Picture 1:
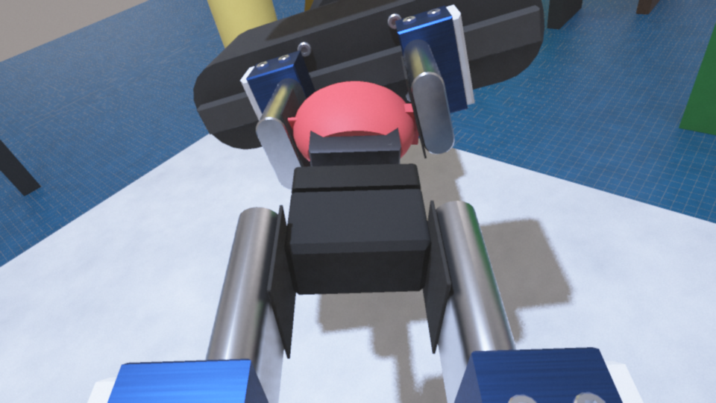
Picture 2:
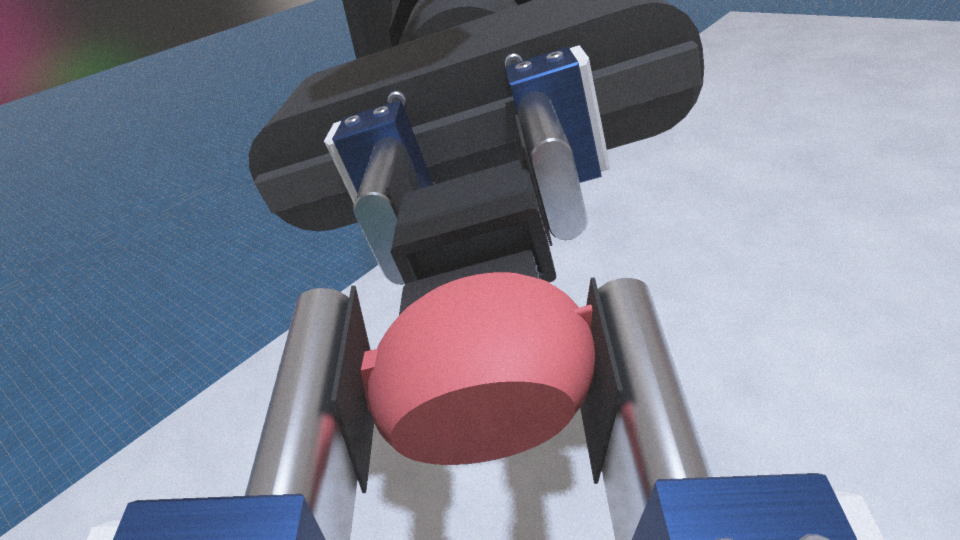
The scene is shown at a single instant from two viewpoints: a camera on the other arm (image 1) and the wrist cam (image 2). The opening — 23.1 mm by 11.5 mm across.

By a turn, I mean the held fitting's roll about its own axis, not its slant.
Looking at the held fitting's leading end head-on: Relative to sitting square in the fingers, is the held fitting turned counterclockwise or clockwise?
Clockwise
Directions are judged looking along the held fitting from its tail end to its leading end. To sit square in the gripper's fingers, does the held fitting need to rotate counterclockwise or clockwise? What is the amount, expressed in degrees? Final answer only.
16° clockwise
